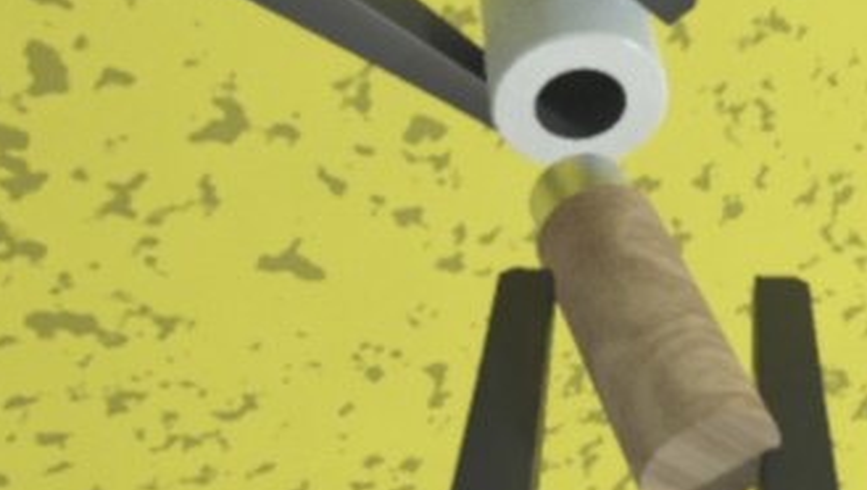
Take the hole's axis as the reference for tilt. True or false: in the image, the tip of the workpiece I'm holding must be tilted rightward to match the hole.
True
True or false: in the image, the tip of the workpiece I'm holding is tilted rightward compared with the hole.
False
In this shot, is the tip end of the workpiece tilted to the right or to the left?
It's tilted to the left.
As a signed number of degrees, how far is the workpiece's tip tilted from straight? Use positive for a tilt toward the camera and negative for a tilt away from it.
-2.8°
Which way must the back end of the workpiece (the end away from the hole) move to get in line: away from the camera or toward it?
Away from the camera
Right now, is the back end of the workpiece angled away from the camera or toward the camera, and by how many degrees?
Toward the camera, 2.8 degrees
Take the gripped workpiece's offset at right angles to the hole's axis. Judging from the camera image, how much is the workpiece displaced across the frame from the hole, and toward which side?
2.0 mm toward the left
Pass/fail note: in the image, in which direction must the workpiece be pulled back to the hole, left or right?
Right
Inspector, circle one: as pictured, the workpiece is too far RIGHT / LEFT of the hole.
Left
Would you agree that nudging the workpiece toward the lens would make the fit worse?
Yes
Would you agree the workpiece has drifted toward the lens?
Yes
